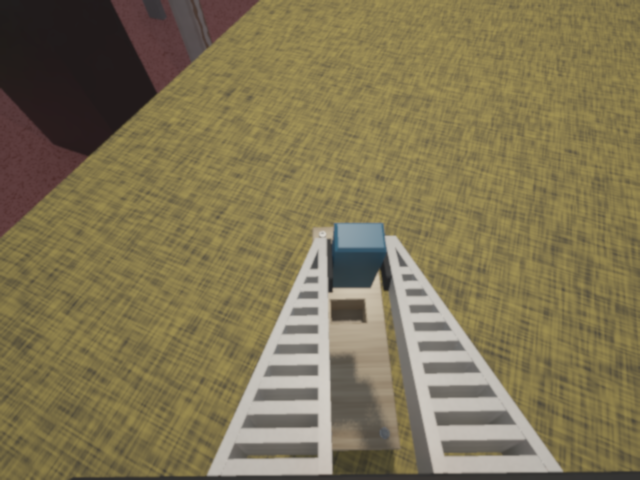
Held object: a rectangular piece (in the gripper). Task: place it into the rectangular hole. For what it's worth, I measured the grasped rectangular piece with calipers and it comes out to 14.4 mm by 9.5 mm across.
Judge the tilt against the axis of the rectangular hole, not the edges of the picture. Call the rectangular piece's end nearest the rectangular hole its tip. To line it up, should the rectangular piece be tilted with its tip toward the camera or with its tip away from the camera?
Tilt it 2° with its tip toward the camera.
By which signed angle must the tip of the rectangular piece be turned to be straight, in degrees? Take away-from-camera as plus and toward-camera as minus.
-2°
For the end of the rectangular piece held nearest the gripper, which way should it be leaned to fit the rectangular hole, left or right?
left
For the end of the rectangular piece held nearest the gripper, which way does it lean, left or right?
right
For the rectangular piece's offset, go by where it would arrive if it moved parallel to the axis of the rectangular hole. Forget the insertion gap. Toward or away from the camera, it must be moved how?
Away from the camera
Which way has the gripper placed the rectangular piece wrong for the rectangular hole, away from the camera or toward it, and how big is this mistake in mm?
Toward the camera, 2.4 mm.
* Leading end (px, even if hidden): (349, 277)
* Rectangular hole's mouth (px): (348, 311)
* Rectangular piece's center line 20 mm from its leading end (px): (356, 252)
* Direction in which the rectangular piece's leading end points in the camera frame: [-0.02, 0.49, 0.87]
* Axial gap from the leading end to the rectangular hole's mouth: 42.3 mm
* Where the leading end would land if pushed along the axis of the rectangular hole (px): (345, 315)
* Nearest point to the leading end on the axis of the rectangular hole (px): (352, 271)
